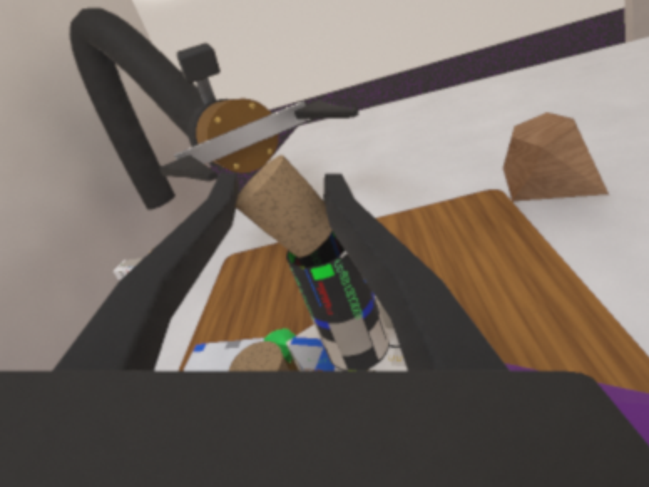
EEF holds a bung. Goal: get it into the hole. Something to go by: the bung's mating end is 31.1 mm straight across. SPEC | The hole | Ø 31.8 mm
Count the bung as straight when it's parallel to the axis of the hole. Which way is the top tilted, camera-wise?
Away from the camera.
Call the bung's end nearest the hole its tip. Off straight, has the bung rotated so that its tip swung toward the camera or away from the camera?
Toward the camera
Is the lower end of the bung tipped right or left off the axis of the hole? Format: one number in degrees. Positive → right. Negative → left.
24
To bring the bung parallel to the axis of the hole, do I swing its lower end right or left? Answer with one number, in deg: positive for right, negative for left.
-24
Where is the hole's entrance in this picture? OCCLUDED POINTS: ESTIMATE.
(319, 246)
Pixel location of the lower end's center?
(315, 234)
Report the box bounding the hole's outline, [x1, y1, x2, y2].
[288, 227, 351, 267]
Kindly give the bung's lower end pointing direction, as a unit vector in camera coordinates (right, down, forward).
[0.70, 0.68, 0.22]
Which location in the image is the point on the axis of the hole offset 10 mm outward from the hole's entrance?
(312, 229)
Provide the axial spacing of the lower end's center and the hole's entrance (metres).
0.006 m
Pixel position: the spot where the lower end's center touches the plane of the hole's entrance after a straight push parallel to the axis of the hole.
(318, 244)
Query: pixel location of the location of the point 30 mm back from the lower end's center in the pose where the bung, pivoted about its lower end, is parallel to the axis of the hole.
(294, 180)
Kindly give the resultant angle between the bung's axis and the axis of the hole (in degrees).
24°
